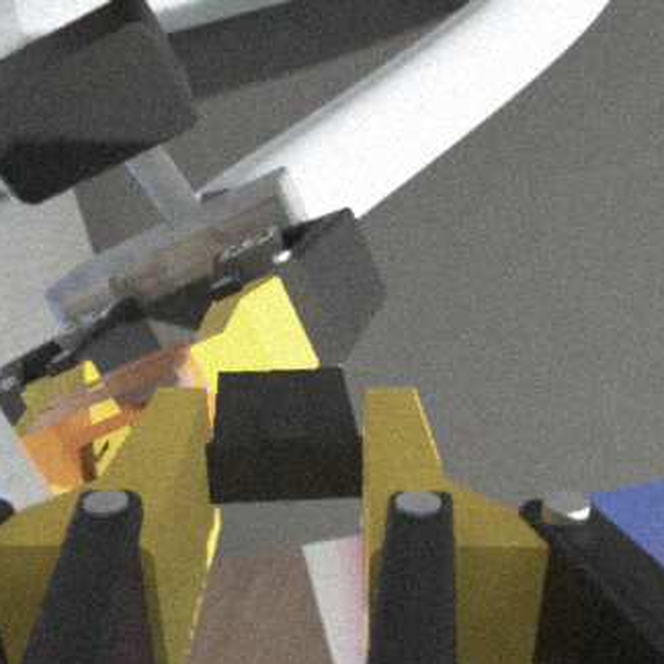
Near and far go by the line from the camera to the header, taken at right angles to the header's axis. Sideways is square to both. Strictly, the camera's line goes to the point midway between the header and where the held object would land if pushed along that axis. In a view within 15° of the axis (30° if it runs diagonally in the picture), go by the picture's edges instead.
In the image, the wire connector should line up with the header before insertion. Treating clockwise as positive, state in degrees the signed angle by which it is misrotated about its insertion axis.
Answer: +23.4°
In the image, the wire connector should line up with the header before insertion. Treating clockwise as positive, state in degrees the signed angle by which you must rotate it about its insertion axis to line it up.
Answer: -23.4°
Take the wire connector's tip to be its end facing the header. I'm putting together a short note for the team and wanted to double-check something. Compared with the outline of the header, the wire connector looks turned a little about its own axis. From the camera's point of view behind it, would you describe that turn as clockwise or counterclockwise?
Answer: Clockwise
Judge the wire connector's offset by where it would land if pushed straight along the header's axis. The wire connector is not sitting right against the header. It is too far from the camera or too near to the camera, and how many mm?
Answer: Too near to the camera, by 24.2 mm.
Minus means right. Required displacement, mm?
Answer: 23.2 mm
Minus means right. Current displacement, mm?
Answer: -23.2 mm
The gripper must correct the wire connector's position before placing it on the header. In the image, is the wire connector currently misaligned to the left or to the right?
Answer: To the right
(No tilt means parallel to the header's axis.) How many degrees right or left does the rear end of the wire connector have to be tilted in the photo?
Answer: 4.6° left.
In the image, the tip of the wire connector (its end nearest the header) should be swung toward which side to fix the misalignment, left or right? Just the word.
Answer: right
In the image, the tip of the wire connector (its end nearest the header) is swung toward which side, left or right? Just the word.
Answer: left
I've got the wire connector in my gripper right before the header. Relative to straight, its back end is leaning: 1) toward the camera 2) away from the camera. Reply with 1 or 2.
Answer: 2
